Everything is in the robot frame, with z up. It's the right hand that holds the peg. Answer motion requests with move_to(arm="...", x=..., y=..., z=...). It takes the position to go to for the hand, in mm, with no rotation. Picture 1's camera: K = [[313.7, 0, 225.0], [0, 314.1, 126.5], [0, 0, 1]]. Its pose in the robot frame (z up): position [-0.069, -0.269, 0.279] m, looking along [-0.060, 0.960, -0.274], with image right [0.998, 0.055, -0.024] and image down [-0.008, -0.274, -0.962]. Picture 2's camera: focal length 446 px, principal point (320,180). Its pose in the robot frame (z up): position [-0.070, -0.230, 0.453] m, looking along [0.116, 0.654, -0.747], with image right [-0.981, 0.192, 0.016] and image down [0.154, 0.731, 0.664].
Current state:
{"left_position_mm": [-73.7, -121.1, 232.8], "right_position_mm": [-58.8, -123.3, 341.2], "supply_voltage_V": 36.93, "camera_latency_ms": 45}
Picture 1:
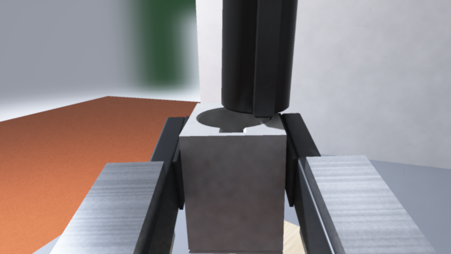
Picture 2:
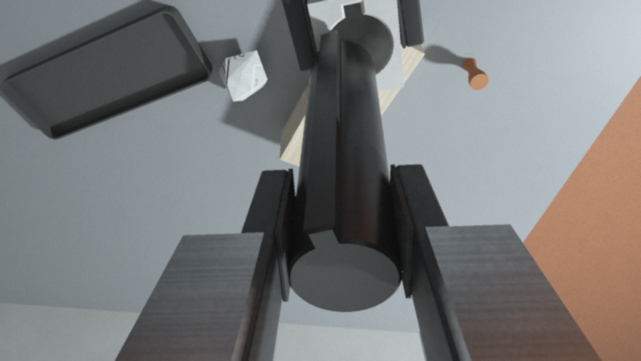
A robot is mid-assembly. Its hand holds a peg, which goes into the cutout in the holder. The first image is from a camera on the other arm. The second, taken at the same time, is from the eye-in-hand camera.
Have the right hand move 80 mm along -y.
move_to(arm="right", x=-58.8, y=-203.3, z=341.2)
